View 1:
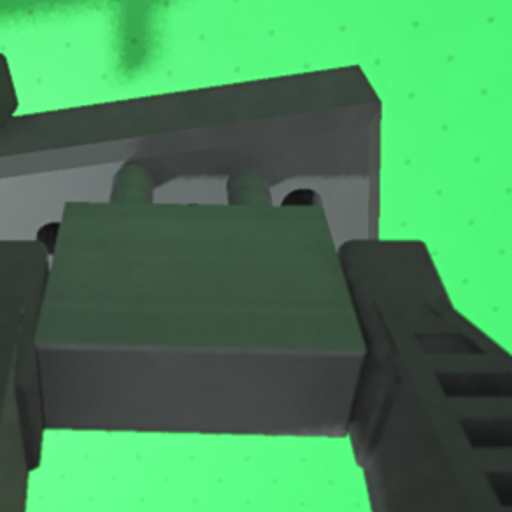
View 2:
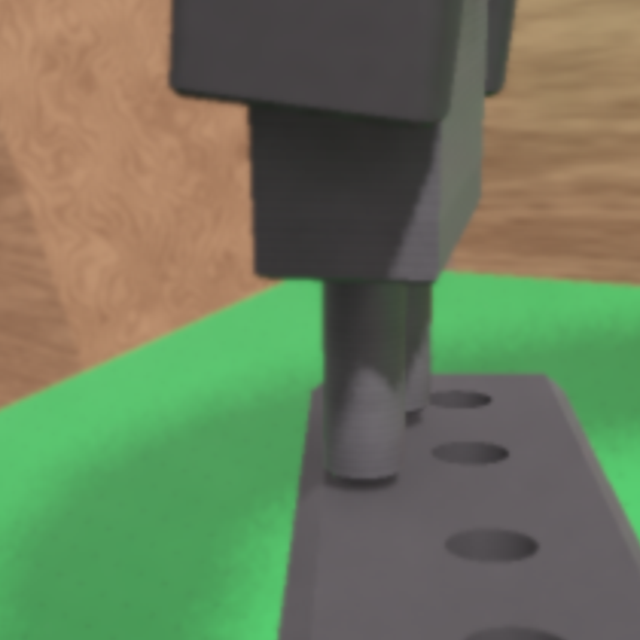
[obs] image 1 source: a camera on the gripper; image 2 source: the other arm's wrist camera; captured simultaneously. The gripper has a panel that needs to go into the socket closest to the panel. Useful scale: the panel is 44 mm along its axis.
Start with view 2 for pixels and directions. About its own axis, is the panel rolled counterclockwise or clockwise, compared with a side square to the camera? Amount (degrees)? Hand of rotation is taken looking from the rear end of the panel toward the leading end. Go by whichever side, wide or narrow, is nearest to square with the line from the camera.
Clockwise, 9°

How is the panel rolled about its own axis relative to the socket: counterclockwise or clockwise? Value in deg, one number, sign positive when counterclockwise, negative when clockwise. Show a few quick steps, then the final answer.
Across its leading end, its midline runs from x=345, y=436 to x=416, y=439
Matched to the socket, that would run from x=344, y=438 to x=416, y=437
So it's rolled about 9° clockwise
Final answer: -9

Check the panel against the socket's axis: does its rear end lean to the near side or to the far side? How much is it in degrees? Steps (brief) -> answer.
If it were straight, the panel would be seen about 74° from end-on
It's seen about 72° from end-on
Its rear end leans 74 - 72 = 2° to the near side, so its leading end points to the far side
Final answer: Near side, 2°

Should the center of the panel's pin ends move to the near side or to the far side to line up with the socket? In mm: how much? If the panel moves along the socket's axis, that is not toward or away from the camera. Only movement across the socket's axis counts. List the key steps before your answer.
View 2: leading end at x=380, y=438, socket at x=463, y=424
View 1: leading end at x=189, y=182, socket at x=246, y=213
Let g be the gap along the axis, d the offset away from view 2's camera, and s the offset to the right in view 2
s ≈ -7.1 mm
In view 2 it looks -1.2 mm out along the axis: 0.96 g + 0.27 d + 0.01 s = -1.2
In view 1 it looks -7.2 mm across the axis (right is positive): 0.99 d - 0.13 s = -7.2
Solving: g = 1.1 mm, d = -8.2 mm
Final answer: Far side, 8.2 mm
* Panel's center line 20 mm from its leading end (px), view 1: x=192, y=260
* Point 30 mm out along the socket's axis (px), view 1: x=272, y=343
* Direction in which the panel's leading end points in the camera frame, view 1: [0.03, -0.58, 0.82]
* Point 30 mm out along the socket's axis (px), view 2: x=476, y=49
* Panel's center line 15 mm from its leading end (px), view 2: x=381, y=251
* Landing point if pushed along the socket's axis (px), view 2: x=380, y=450
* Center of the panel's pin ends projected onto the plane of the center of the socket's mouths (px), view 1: x=189, y=179

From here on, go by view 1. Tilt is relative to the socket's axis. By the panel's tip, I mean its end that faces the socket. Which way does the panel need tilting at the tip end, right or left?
Left

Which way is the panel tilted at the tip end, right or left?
Right
